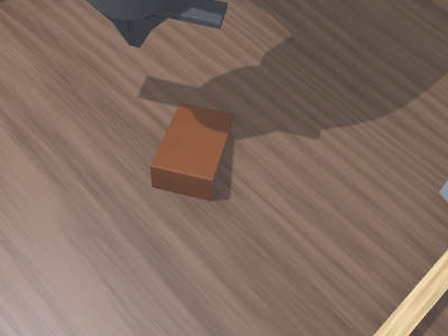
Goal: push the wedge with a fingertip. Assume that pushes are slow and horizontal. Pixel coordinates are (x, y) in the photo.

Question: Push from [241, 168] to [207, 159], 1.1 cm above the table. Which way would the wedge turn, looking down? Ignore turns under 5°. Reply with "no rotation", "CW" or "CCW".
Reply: no rotation

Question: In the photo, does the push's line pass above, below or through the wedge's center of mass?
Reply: Through it

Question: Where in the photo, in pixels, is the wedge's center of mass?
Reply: [191, 155]

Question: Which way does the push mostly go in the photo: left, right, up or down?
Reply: left
